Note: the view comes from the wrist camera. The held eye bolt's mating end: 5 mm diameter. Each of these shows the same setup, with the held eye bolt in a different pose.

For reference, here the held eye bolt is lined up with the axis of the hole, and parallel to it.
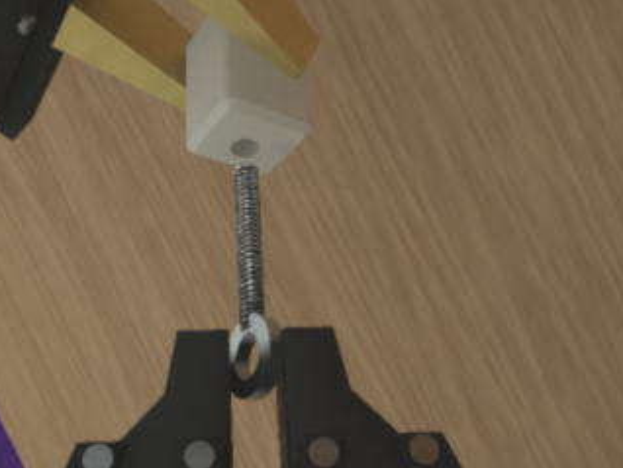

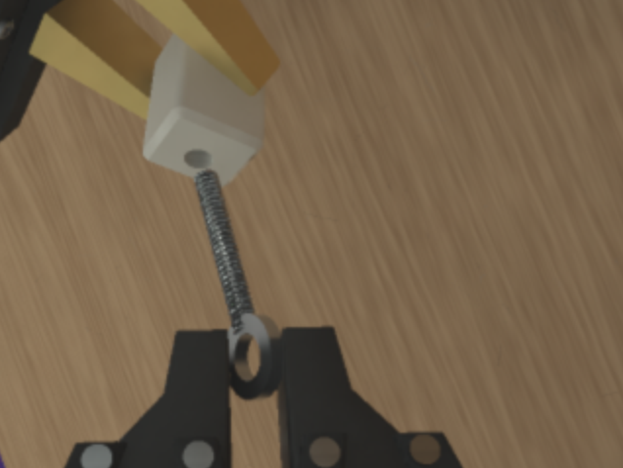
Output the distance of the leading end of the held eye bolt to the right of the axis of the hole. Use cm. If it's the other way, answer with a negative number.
+0.2

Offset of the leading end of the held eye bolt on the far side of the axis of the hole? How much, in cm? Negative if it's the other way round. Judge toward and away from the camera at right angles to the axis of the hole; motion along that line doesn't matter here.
-0.3
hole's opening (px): (198, 159)

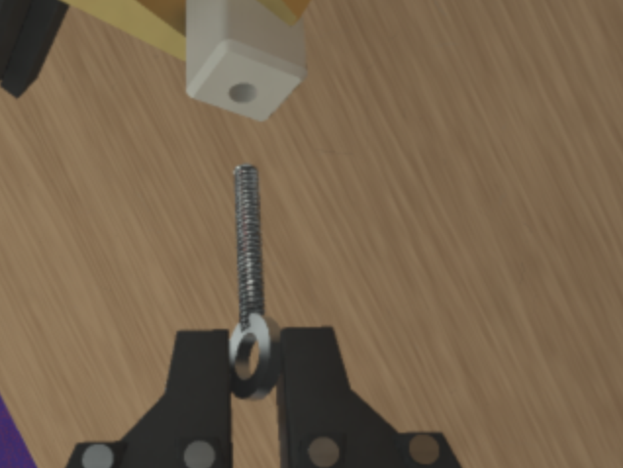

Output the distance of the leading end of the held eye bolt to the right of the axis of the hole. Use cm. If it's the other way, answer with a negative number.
0.0

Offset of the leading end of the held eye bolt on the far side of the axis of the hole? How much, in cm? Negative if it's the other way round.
0.0
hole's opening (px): (243, 93)

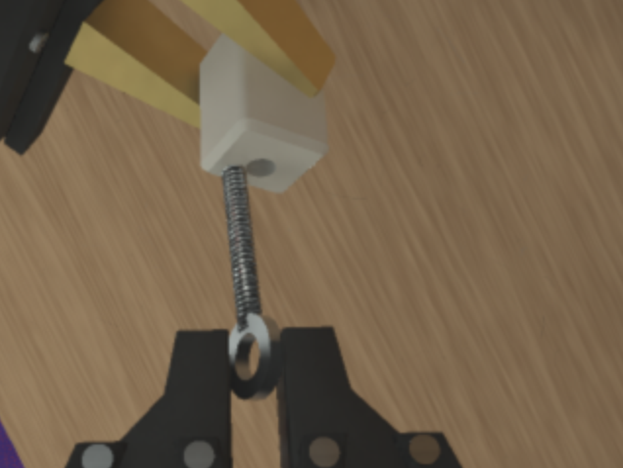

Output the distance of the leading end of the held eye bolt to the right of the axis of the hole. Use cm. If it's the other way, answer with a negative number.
-0.5

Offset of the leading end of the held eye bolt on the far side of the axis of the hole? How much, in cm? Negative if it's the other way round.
0.0
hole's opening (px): (261, 168)

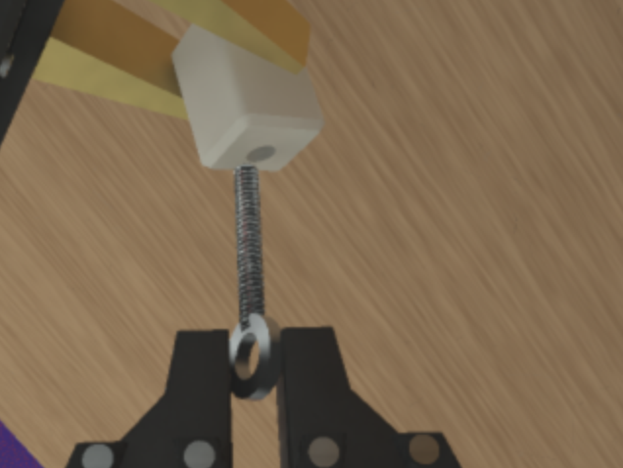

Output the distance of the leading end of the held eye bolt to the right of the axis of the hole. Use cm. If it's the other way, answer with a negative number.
-0.4
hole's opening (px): (261, 154)

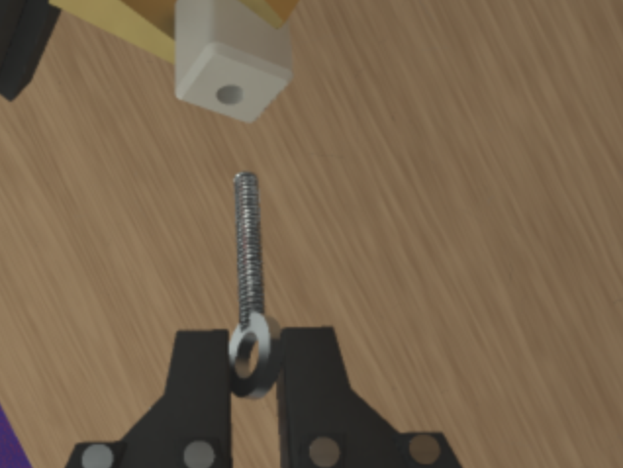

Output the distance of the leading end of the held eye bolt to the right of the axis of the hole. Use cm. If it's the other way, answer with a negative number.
+0.3

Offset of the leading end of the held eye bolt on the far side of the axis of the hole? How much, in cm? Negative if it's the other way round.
+0.1
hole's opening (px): (230, 95)

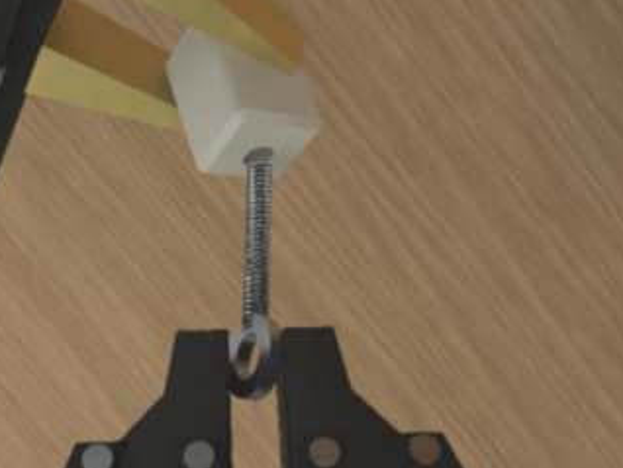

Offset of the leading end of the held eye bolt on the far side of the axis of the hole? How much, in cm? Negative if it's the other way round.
+0.2
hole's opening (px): (258, 156)
